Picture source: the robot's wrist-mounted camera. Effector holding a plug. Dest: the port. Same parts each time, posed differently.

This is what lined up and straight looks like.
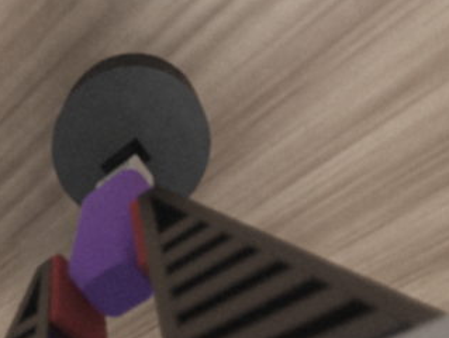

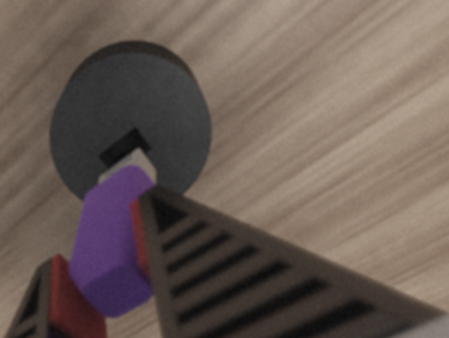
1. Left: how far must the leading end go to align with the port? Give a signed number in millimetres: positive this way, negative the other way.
1
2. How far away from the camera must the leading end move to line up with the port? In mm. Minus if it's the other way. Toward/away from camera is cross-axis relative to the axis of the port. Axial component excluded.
-1
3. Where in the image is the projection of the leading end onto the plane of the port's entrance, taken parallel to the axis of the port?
(128, 156)

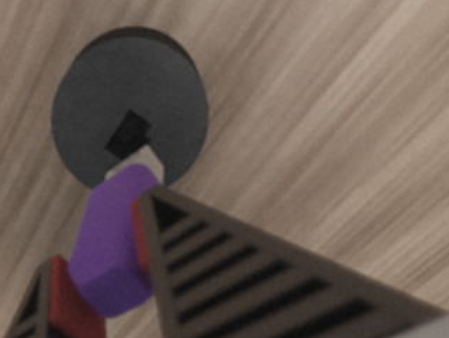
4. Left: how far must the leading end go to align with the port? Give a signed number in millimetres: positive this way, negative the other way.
3
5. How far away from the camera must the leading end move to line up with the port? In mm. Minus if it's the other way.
-2
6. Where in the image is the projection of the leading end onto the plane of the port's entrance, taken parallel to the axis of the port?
(136, 145)

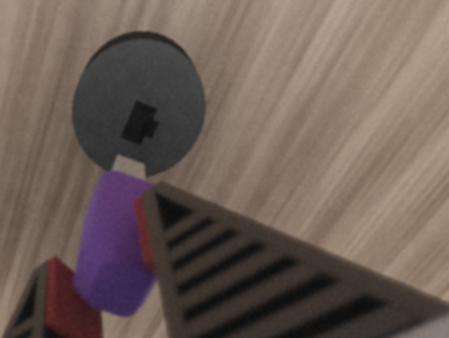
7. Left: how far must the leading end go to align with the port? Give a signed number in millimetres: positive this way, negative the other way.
-4
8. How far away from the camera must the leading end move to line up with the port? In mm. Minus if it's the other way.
-2
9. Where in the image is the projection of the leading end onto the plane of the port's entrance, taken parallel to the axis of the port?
(125, 129)

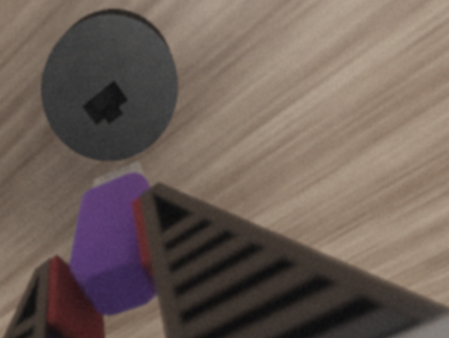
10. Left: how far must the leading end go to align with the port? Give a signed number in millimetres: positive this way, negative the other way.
7
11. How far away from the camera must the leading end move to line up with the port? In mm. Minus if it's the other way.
-8
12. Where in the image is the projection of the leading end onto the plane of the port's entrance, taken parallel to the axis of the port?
(124, 131)
